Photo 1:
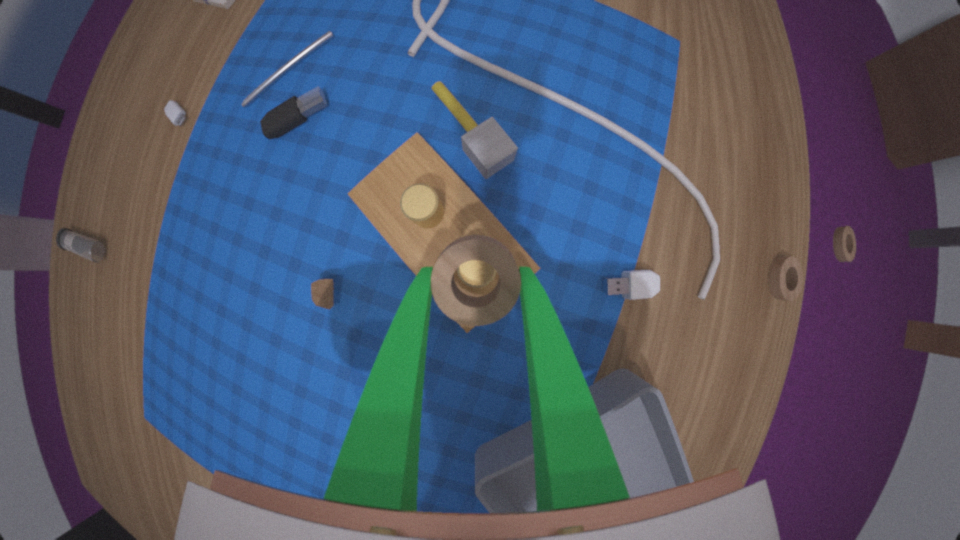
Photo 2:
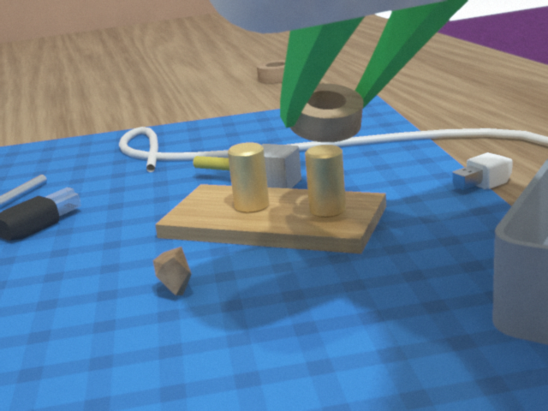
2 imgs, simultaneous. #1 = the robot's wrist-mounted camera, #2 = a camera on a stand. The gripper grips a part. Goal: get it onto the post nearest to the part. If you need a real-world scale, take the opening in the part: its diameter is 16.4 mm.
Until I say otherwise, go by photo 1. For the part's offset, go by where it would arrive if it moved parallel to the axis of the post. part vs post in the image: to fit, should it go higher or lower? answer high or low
high
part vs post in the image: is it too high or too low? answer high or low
low
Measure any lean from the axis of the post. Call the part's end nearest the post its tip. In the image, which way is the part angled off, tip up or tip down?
Tip up
